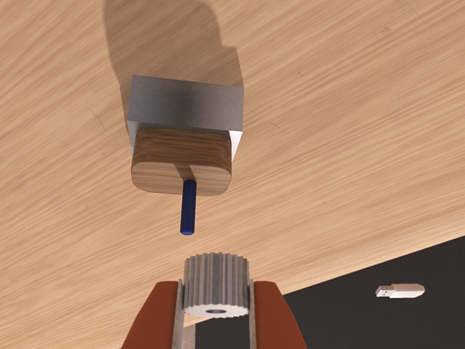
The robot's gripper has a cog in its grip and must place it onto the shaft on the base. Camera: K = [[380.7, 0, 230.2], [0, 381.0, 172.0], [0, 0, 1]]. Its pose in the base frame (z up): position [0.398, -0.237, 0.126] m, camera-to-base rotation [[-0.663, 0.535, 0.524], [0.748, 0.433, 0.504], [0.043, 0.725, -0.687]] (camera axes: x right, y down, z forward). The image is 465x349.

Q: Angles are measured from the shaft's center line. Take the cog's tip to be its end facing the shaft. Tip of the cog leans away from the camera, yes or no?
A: Yes
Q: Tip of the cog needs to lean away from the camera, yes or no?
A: No
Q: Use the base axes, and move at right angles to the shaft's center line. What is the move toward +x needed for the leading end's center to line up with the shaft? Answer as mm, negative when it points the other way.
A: 33.8
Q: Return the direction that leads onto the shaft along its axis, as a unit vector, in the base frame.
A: [-0.22, -0.14, -0.97]
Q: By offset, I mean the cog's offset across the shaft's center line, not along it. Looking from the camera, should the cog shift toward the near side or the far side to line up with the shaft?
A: Far side
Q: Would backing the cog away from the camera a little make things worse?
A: No
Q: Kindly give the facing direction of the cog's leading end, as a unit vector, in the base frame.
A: [-0.19, -0.11, -0.97]
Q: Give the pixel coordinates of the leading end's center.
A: (217, 262)
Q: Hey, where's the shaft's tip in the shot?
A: (187, 233)
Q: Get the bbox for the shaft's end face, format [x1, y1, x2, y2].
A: [181, 231, 192, 235]
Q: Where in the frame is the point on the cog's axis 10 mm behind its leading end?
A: (216, 292)
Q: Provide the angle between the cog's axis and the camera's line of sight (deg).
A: 73
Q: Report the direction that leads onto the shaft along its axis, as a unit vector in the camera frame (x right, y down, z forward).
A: [0.00, -0.88, 0.48]
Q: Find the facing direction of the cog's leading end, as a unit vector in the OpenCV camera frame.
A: [0.00, -0.86, 0.51]
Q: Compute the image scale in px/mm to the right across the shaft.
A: 2.2
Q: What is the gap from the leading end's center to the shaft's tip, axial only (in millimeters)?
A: 22.4
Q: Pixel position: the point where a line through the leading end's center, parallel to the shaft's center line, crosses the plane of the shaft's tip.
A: (218, 203)
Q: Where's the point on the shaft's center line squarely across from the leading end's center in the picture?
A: (184, 284)
